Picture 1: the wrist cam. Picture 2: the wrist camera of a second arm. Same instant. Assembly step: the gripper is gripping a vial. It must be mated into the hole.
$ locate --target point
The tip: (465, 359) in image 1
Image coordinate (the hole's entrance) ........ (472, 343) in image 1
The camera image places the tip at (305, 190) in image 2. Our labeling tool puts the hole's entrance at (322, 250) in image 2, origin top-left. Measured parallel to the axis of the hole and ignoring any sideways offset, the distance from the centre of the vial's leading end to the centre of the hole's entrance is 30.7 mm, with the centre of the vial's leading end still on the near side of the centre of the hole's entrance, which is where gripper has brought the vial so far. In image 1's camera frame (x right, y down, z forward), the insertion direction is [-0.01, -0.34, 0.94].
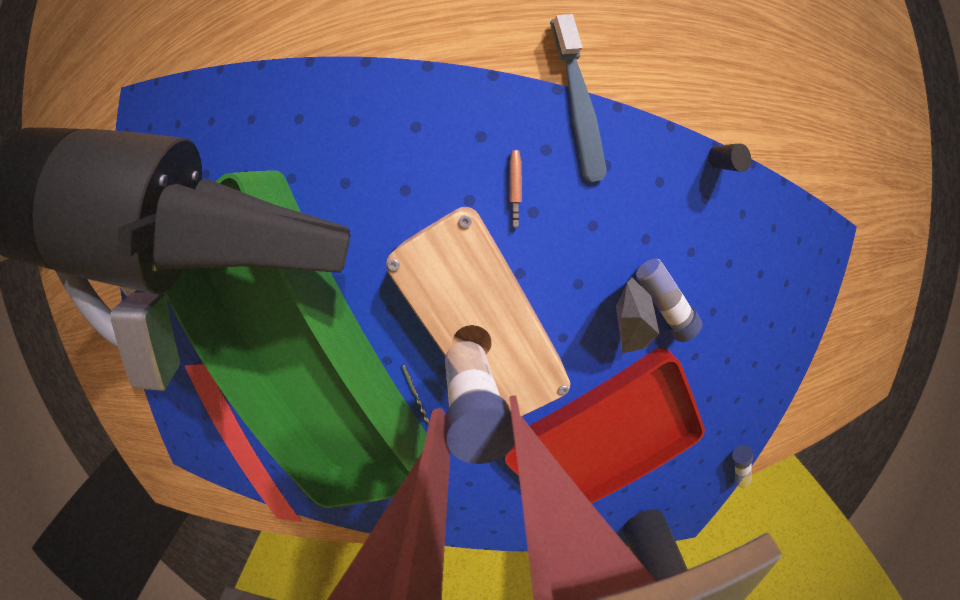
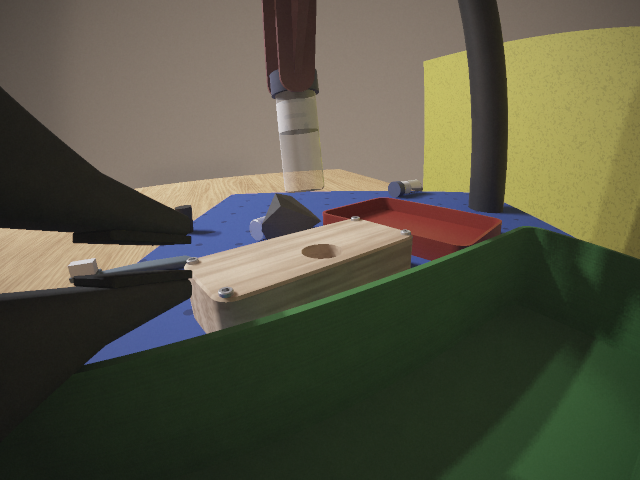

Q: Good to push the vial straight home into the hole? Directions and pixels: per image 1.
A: Not yet. Swing the vial's back end 7° left and 4° away from the camera, pivoting on its tip. Move the vial 2.8 mm right and 7.5 mm away from the camera. Then guide it straight in.
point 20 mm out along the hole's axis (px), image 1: (471, 362)
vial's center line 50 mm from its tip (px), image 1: (480, 427)
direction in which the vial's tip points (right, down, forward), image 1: [-0.13, -0.29, 0.95]
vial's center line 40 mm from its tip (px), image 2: (296, 104)
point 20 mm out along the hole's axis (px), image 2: (321, 211)
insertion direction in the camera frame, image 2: [0.02, 0.94, 0.33]
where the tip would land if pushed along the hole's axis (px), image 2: (307, 253)
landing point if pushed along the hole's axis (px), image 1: (467, 329)
